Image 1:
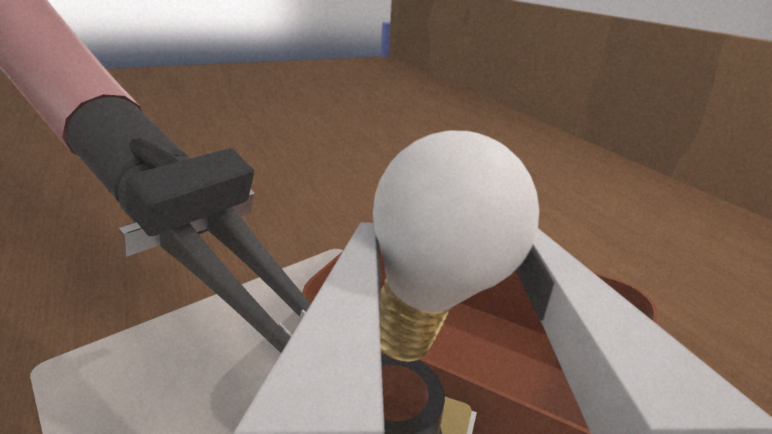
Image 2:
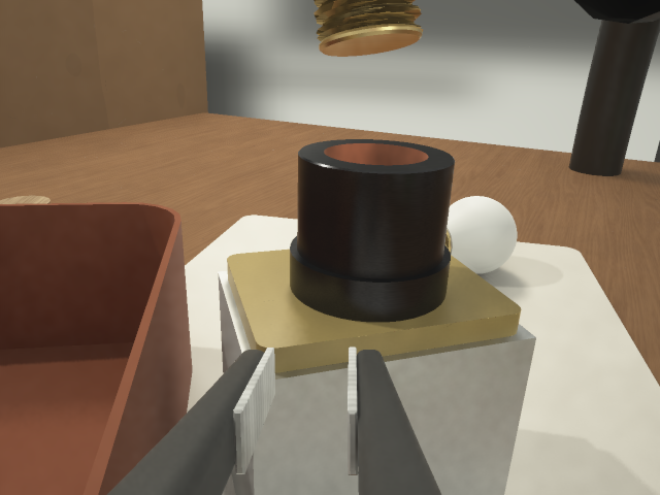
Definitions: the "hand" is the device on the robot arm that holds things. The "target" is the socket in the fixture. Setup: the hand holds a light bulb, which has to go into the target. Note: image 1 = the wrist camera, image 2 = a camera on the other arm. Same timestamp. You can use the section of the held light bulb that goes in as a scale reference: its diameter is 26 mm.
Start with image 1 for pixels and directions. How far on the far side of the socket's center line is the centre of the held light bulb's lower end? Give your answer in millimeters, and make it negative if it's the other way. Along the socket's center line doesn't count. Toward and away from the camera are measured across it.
4

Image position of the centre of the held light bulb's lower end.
(398, 336)

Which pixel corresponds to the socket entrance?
(394, 391)

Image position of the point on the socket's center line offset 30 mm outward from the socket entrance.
(399, 337)

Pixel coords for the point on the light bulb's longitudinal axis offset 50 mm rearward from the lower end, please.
(445, 231)

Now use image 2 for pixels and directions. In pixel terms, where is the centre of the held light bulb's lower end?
(370, 45)

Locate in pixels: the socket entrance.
(375, 153)

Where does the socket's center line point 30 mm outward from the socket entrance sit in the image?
(383, 31)

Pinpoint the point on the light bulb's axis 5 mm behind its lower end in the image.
(368, 24)

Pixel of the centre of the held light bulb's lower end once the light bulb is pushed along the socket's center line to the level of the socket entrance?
(364, 154)

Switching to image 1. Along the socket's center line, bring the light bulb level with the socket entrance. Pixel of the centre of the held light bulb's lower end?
(394, 383)
